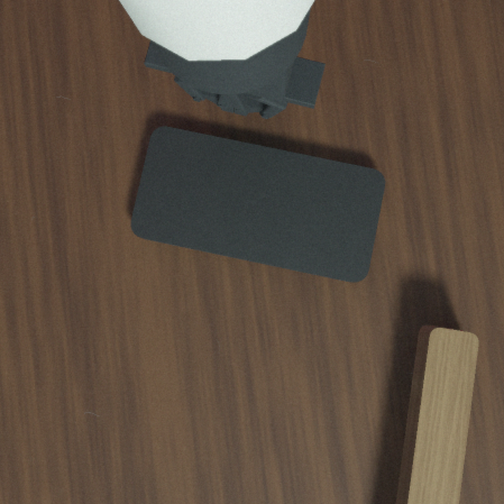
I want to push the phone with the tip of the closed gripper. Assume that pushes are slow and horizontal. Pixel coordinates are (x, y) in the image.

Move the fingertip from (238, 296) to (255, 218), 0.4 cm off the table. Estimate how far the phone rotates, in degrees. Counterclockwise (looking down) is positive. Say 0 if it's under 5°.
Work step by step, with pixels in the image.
In the image, it goes mostly up.
The center of mass is at (258, 204).
The push's line passes through the center of mass.
Pushing up, through the center of mass, slides it with almost no turn.
Answer: 0
